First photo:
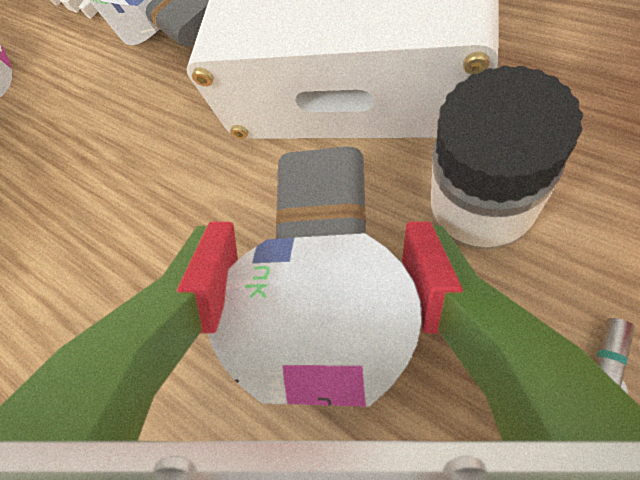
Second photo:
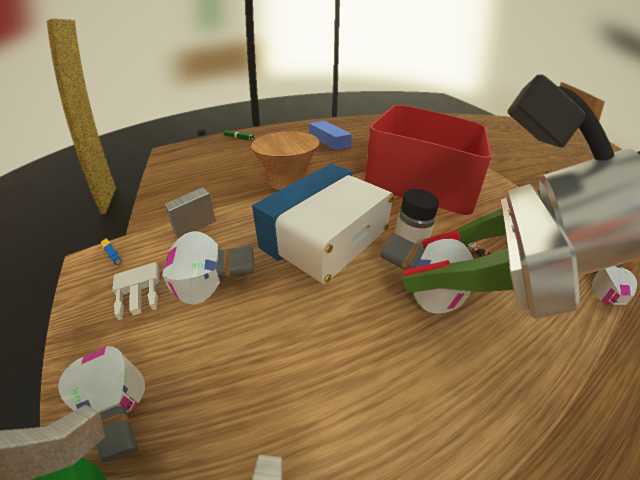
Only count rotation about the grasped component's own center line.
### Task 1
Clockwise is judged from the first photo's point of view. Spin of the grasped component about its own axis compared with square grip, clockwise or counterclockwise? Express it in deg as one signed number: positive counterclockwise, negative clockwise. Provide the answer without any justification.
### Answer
13

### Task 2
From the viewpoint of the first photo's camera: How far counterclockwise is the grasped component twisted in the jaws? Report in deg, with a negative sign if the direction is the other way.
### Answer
13

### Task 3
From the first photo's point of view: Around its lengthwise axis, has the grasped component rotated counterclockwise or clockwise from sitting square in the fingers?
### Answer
Counterclockwise

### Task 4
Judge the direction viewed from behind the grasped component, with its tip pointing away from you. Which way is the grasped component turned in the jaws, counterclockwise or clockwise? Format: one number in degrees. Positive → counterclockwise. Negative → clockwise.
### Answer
13
